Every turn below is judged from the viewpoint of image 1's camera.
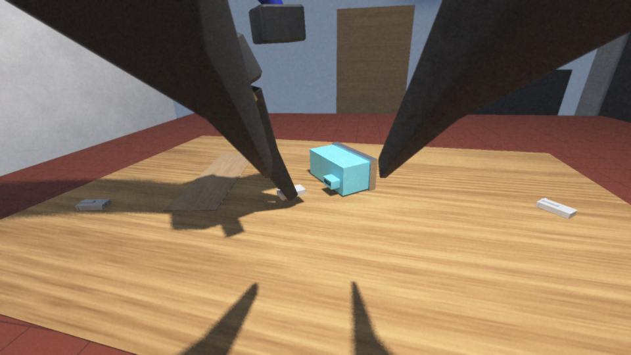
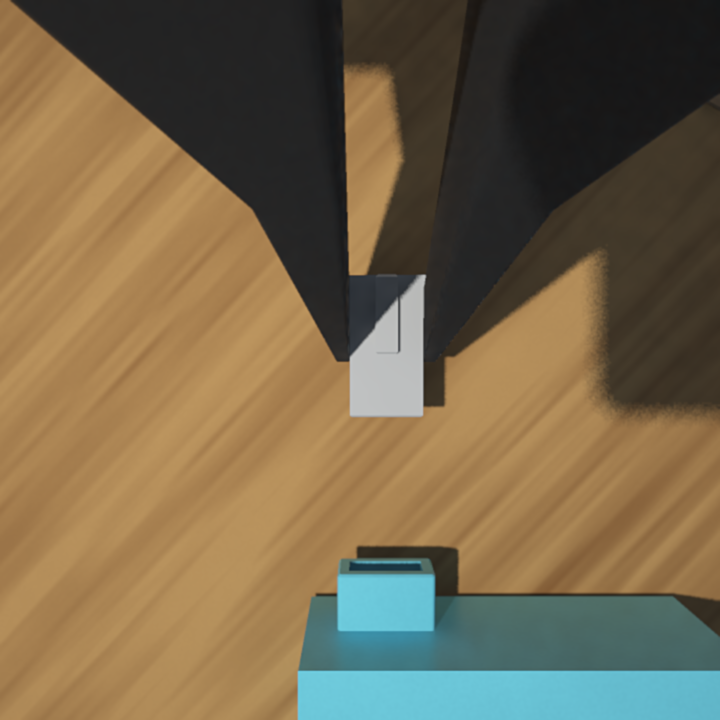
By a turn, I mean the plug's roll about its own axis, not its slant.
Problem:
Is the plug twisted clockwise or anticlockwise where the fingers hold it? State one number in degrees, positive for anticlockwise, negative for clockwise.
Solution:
0
